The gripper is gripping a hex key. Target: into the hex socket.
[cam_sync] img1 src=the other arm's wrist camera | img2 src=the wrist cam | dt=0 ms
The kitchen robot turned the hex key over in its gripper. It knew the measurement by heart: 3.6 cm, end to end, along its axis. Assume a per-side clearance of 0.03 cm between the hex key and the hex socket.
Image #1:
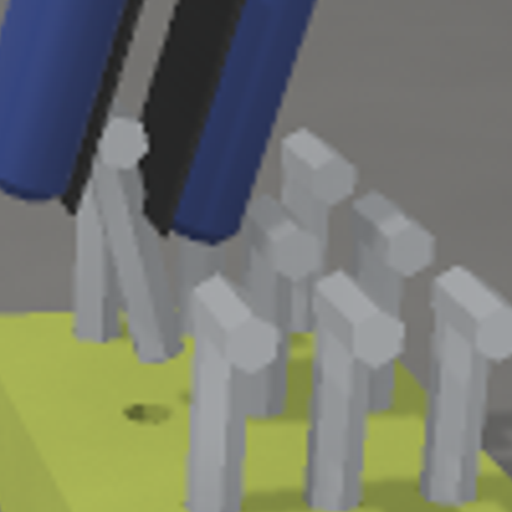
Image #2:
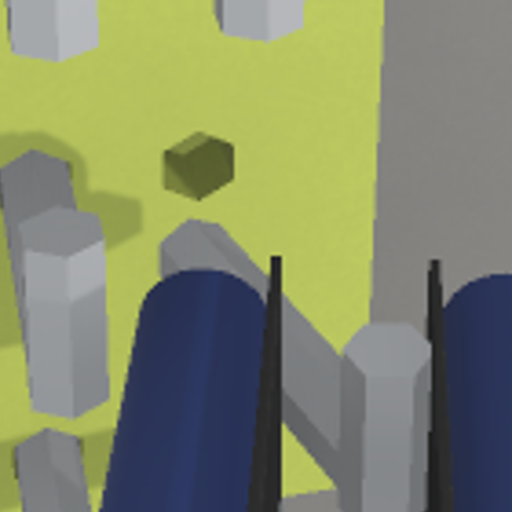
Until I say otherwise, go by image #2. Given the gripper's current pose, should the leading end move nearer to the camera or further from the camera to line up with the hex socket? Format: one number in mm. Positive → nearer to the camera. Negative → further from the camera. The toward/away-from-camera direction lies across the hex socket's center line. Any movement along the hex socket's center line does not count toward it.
3.4
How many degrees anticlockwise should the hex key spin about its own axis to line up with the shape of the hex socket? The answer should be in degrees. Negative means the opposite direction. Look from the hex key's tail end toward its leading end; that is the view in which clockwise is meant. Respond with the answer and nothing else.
-1
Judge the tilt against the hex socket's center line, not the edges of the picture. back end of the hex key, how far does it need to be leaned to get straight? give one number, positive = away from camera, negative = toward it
-5°
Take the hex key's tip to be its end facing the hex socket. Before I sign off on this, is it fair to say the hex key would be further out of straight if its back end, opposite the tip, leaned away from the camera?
Yes
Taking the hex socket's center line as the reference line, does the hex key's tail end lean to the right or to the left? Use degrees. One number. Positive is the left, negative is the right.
-16
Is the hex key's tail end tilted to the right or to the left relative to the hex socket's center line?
right
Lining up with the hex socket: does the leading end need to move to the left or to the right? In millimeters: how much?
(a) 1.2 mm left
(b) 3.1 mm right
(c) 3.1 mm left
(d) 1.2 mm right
b
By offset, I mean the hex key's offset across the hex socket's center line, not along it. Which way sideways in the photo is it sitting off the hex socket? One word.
left
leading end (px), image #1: x=160, y=354
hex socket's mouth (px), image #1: x=149, y=413
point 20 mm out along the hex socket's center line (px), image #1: x=156, y=264
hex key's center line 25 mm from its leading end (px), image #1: x=114, y=175
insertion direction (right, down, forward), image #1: [-0.04, 0.92, 0.40]
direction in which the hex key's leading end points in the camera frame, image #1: [0.24, 0.87, 0.44]
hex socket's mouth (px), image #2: x=198, y=166
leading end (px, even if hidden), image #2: x=187, y=247
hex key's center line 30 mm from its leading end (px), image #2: x=367, y=451
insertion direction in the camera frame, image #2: [-0.28, -0.43, 0.86]
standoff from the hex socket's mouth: 6.5 mm
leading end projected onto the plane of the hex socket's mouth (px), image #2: x=175, y=207
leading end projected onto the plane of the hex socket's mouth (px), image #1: x=158, y=401
